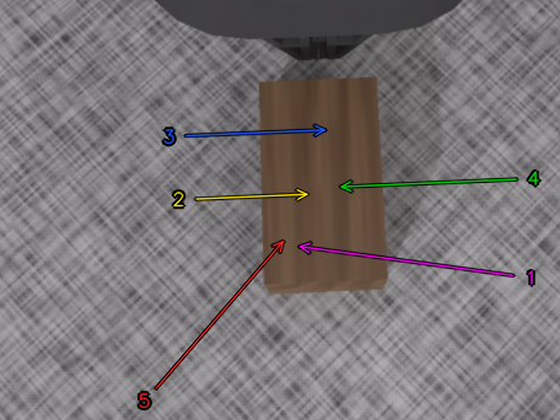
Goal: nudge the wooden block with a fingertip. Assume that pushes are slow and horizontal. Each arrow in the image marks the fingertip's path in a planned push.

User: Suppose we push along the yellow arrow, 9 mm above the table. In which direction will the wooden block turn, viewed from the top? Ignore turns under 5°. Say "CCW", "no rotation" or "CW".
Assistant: no rotation
